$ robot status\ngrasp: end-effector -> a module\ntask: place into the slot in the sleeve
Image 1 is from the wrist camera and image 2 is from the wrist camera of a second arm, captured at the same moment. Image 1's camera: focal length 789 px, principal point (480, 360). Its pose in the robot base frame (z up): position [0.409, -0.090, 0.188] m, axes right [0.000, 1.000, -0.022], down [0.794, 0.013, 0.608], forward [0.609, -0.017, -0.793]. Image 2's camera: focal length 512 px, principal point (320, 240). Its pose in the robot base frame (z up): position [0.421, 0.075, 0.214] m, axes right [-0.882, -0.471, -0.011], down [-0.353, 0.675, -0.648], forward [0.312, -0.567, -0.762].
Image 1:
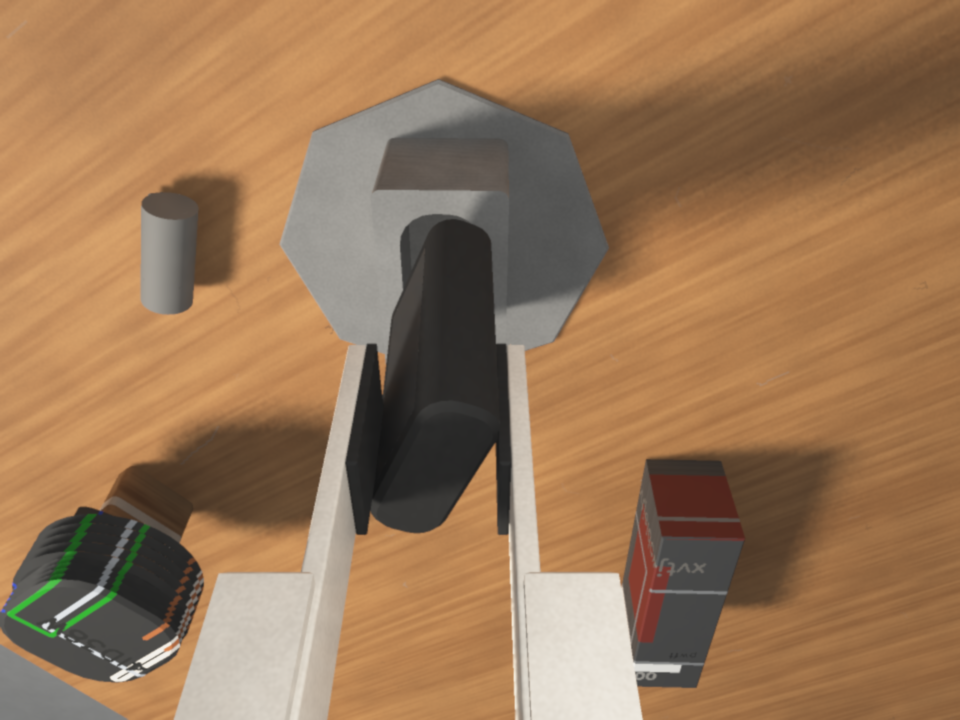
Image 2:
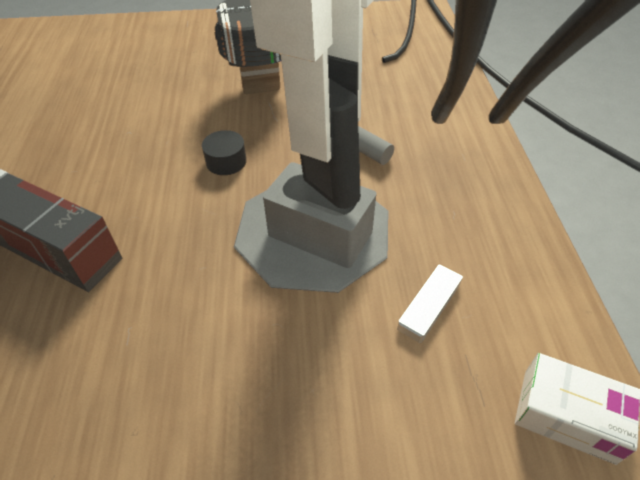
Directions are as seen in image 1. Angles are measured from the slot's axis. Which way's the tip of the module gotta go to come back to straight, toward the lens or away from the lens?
Away
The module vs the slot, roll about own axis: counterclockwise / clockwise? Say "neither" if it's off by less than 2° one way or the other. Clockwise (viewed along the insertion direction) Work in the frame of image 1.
clockwise
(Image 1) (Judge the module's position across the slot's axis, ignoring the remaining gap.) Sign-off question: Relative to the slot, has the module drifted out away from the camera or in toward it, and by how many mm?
In toward the camera, 7.2 mm
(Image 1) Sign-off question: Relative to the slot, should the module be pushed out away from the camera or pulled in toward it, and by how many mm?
Out away from the camera, 7.2 mm
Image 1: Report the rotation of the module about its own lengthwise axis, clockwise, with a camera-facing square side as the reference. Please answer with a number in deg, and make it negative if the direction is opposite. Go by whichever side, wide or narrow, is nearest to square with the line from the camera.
19
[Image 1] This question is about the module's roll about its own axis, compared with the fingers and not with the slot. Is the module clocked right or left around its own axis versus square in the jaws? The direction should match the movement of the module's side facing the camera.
right
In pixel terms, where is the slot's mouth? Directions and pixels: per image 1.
(442, 289)
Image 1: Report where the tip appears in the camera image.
(439, 281)
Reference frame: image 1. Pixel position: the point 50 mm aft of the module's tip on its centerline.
(433, 427)
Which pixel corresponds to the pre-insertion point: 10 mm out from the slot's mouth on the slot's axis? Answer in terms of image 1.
(440, 310)
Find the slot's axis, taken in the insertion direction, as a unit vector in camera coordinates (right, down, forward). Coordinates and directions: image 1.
[0.02, -0.61, 0.79]
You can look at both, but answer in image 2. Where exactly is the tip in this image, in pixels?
(331, 188)
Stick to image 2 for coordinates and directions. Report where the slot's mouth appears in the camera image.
(319, 194)
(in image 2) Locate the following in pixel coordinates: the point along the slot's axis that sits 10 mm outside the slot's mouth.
(319, 181)
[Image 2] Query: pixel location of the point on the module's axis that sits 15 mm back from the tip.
(329, 167)
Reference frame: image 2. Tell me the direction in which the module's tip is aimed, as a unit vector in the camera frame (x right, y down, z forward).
[0.08, 0.64, 0.76]
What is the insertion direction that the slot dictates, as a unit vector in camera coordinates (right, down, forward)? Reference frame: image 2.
[0.01, 0.65, 0.76]
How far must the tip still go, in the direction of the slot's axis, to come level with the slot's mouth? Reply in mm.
7.8 mm
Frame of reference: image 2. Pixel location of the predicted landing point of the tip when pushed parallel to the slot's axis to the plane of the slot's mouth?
(331, 198)
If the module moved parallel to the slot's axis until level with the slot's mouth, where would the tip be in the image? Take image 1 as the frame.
(441, 265)
